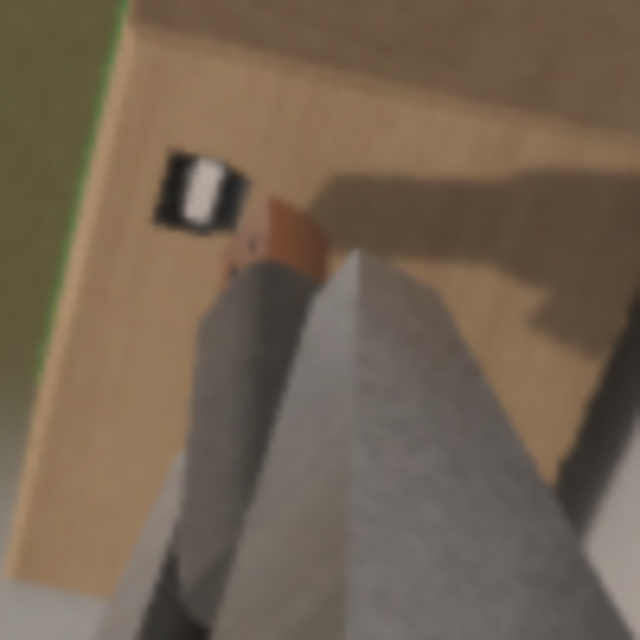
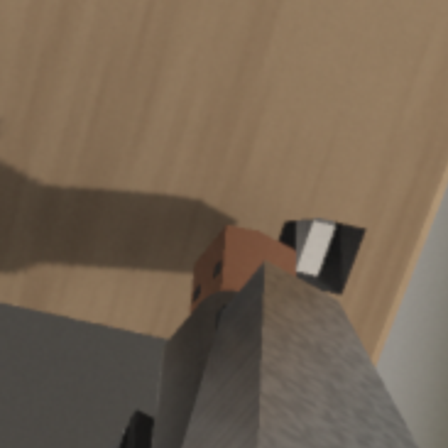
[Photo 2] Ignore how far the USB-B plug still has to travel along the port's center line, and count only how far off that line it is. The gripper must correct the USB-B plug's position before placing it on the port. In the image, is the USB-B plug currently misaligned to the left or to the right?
To the left
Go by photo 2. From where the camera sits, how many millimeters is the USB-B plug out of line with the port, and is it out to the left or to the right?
7 mm, to the left
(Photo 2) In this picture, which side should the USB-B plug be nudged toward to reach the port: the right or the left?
It should be nudged toward the right.
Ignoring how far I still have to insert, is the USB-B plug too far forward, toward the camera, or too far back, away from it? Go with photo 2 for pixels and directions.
It's too far forward.
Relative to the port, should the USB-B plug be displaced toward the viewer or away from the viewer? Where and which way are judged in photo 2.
Away from the viewer
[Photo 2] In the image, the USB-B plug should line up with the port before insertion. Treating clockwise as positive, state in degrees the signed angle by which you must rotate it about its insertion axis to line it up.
-19°
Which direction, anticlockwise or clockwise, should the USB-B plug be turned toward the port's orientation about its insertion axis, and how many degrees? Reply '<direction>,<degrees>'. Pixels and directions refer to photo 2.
anticlockwise,19
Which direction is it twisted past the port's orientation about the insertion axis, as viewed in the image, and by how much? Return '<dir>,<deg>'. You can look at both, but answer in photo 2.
clockwise,19
